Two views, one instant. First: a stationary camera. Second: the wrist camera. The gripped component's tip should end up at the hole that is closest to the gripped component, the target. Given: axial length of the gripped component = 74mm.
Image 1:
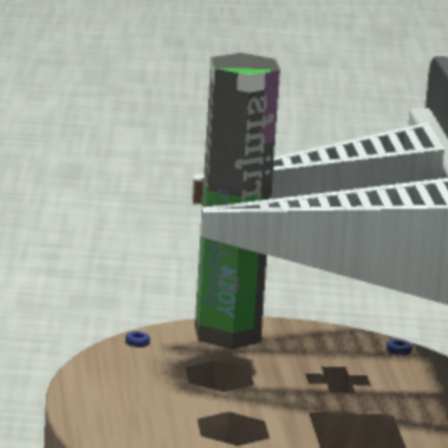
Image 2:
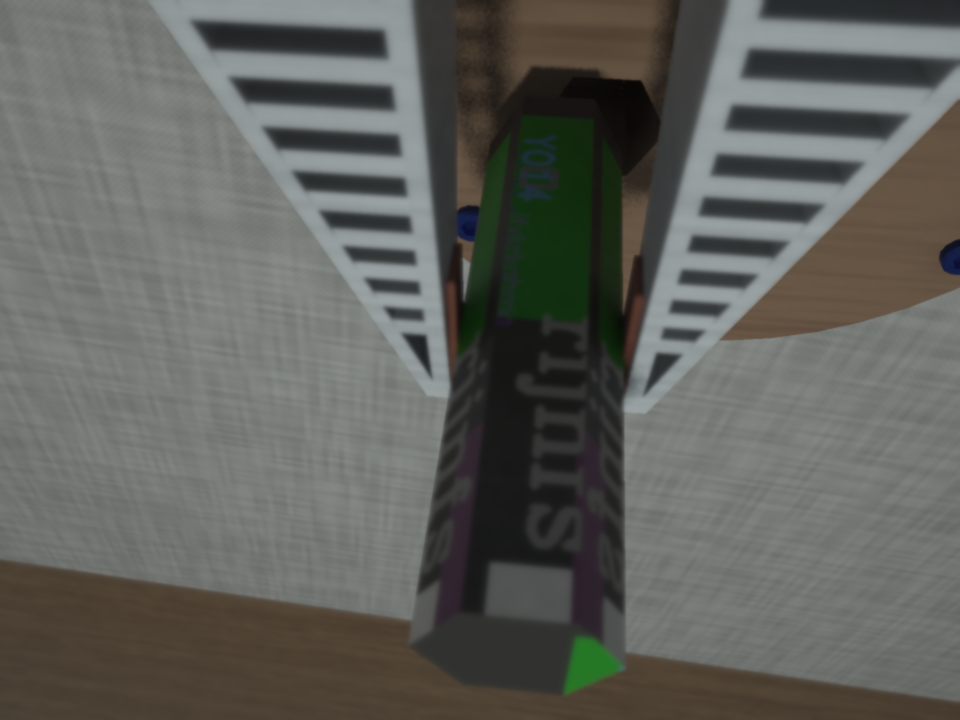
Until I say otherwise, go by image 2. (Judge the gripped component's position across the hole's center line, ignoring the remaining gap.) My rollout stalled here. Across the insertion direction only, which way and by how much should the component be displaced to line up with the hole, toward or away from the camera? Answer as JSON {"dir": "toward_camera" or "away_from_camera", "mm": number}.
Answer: {"dir": "away_from_camera", "mm": 2.6}

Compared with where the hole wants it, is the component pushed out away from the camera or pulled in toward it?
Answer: Pulled in

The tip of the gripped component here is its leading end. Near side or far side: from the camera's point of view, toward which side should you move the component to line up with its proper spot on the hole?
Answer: Far side

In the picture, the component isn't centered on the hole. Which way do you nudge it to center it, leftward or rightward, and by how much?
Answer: Rightward, 6.5 mm

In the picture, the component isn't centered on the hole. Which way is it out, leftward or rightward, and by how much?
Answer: Leftward, 6.5 mm
